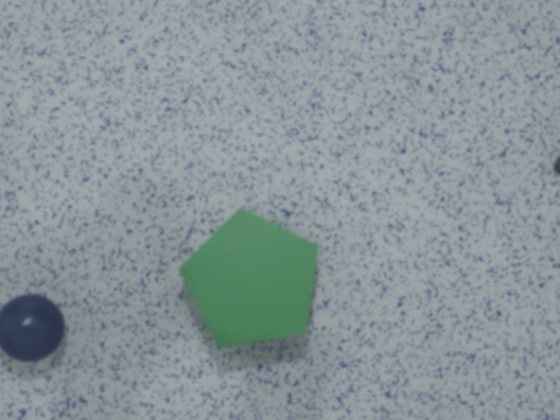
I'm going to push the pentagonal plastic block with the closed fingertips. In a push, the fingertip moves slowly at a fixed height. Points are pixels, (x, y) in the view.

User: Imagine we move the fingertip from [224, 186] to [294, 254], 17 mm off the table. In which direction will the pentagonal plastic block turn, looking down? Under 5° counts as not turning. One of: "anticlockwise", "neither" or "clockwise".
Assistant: clockwise
